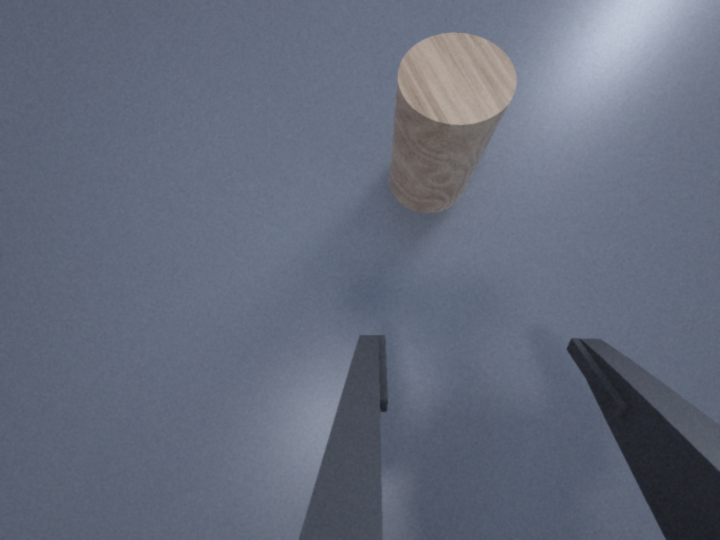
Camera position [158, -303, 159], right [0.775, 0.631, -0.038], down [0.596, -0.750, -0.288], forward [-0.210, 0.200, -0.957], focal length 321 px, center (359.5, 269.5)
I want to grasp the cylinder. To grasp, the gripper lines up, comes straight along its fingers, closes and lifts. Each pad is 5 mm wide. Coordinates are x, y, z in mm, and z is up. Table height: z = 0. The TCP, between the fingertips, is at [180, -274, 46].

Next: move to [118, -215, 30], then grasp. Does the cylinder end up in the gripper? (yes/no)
yes
